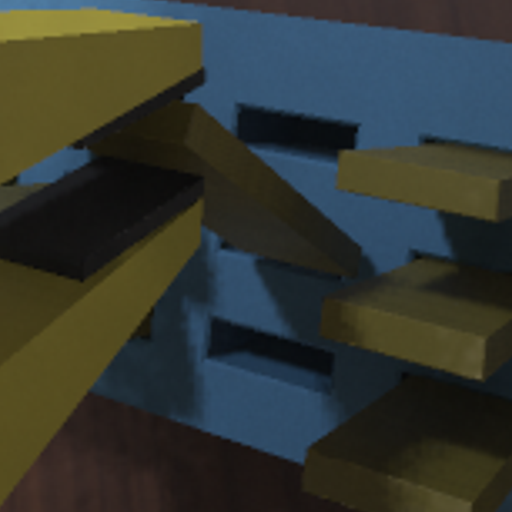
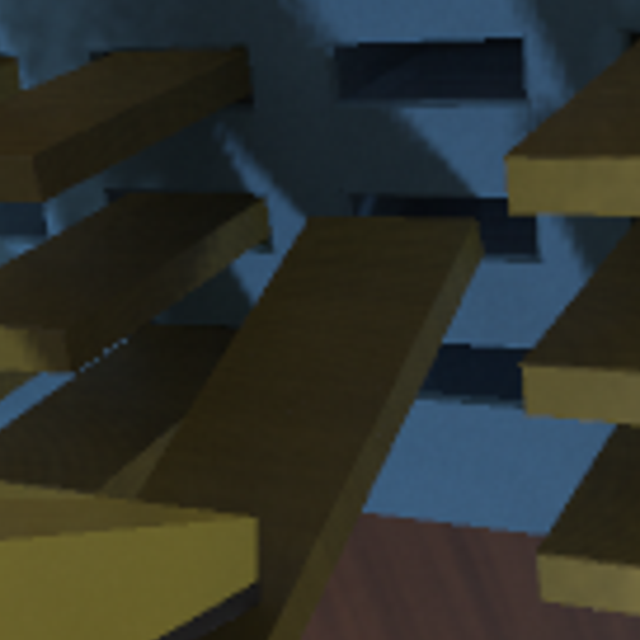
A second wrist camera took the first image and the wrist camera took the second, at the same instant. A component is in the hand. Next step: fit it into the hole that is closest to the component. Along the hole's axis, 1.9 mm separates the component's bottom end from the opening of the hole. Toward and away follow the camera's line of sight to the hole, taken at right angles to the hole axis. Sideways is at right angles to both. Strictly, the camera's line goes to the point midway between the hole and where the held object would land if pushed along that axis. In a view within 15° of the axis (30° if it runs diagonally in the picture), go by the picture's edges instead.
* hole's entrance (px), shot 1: [280, 244]
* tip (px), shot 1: [301, 250]
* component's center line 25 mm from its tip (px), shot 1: [244, 207]
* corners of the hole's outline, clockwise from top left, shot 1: [224, 210], [344, 238], [339, 279], [219, 250]
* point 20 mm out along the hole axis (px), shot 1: [225, 257]
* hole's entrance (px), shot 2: [440, 226]
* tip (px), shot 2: [395, 233]
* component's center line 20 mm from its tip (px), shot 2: [328, 356]
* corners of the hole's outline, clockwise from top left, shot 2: [348, 197], [532, 200], [536, 257], [354, 251]
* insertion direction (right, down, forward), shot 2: [0.47, -0.34, 0.81]
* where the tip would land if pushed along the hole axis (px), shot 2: [402, 227]
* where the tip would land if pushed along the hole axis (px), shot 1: [305, 248]

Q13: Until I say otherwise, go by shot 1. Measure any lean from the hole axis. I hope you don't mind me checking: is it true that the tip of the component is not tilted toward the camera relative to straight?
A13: Yes

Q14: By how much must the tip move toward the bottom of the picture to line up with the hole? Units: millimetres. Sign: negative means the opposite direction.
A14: -2

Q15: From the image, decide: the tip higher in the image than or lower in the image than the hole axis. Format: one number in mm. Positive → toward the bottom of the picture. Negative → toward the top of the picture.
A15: +2

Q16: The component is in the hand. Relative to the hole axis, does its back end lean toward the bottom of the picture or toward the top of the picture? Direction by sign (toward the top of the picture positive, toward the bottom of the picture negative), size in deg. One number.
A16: +17

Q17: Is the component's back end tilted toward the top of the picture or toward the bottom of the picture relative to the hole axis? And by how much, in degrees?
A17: 17° up

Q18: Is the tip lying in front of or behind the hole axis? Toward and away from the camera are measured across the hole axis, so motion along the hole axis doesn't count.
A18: in front

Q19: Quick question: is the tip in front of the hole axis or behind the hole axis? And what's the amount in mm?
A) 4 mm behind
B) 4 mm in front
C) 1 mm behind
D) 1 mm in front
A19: B

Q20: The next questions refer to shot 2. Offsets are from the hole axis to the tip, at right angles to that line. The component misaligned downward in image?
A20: Yes

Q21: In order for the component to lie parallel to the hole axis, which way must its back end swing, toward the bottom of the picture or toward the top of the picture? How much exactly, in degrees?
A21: 19° up
